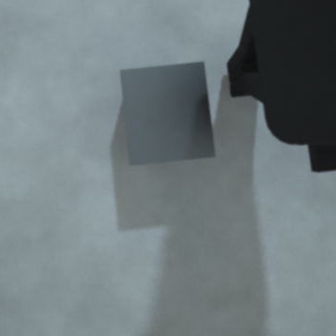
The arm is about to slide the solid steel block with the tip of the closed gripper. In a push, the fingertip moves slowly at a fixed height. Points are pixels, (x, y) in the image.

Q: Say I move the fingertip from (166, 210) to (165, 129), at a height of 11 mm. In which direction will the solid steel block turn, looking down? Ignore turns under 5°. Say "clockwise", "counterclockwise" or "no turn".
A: no turn
